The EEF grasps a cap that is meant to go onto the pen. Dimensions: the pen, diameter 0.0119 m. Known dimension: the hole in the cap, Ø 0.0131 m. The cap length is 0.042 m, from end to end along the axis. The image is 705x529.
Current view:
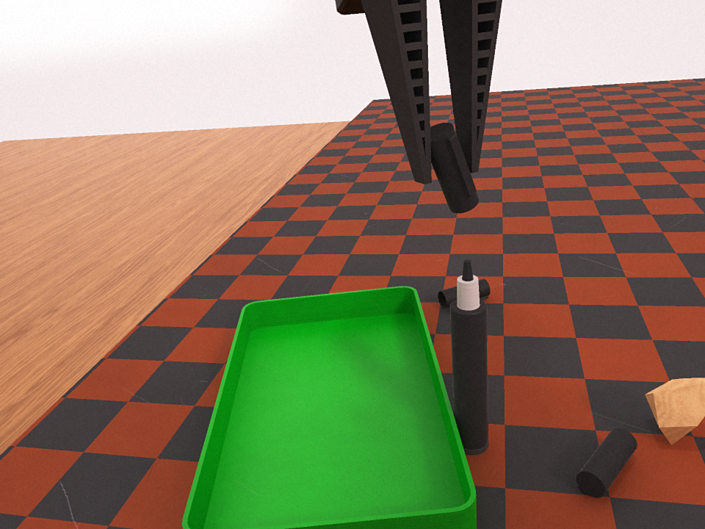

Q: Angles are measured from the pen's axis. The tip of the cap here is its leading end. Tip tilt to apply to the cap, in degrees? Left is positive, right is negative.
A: +15°

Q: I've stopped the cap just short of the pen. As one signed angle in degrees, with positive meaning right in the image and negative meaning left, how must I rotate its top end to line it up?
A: 15°

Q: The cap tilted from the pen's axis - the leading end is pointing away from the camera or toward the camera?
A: away

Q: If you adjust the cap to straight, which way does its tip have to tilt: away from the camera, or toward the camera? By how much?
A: Toward the camera, 16 degrees
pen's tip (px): [467, 260]
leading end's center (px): [464, 203]
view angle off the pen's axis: 66°
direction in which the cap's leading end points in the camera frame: [0.40, 0.72, 0.57]
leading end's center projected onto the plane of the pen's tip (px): [465, 259]
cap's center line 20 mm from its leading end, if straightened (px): [463, 164]
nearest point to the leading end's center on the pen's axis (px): [465, 204]
